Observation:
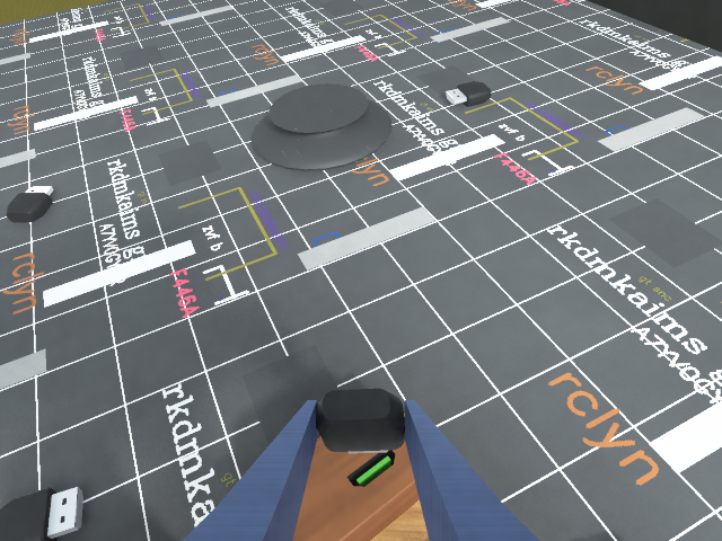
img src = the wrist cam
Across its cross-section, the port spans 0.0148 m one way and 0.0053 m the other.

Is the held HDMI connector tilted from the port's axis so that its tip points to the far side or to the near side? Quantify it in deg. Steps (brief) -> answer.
If it were straight, the held HDMI connector would be seen about 27° from end-on
It's seen about 19° from end-on
Its back end leans 27 - 19 = 8° to the near side, so its tip points to the far side
Answer: 8 deg to the far side
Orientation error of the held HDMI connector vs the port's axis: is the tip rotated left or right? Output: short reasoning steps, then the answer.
Tip at (367,444)
20 mm back along its center line: (359,415)
If it were straight, that would be at (361,404)
The difference has a component of 4.0 px left
At about 4.33 px/mm, that's 4.0 / 4.33 = 0.9 mm
Its back end leans asin(0.9 / 20) = 3° that way, so its tip points right
Answer: Right
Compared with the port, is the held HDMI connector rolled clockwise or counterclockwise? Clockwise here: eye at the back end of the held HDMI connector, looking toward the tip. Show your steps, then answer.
Across its tip, its midline runs from (341,445) to (394,443)
Matched to the port, that would run from (346,461) to (388,427)
So it's rolled about 37° clockwise
Answer: Clockwise
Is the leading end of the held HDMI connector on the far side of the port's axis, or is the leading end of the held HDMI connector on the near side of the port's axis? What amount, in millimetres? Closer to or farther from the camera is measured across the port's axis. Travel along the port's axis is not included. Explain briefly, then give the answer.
Tip at (367,444), port at (373,468)
Gap along the axis ≈ 15.4 mm
Pushed straight in, it lands at (371,470)
Its miss has a component of 1.8 px to the near side
Scale that way ≈ 3.47 px/mm
Offset = 1.8 / 3.47 = 0.5 mm
Answer: 0.5 mm to the near side
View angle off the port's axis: 24 deg
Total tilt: 8 deg
